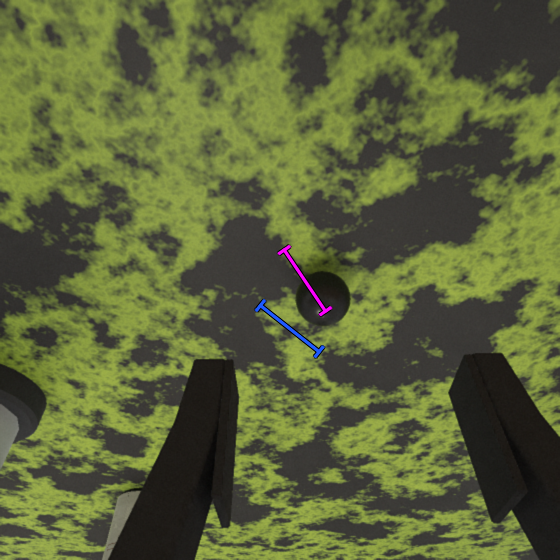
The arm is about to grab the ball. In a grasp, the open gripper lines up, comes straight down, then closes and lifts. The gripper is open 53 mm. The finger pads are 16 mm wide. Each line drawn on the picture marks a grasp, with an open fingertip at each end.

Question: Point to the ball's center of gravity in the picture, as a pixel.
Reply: (322, 298)

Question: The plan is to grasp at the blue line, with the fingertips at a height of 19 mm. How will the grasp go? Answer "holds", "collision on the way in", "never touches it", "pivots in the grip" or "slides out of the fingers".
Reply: never touches it
